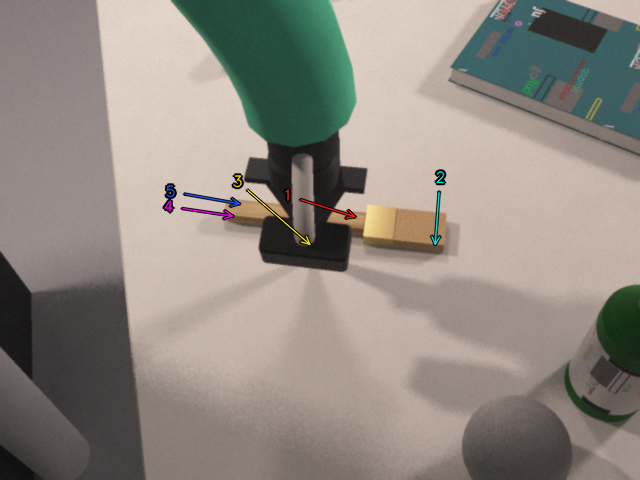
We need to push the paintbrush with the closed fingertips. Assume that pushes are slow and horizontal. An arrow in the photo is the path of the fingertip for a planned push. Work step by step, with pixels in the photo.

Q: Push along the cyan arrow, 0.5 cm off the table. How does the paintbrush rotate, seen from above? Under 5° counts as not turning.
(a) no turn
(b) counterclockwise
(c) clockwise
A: Center of mass: [350, 222]
Path: [439, 191] to [435, 244]
Looking along the push, its line passes 7.7 cm left of the center of mass.
Pushing on the left turns it clockwise.
Answer: c
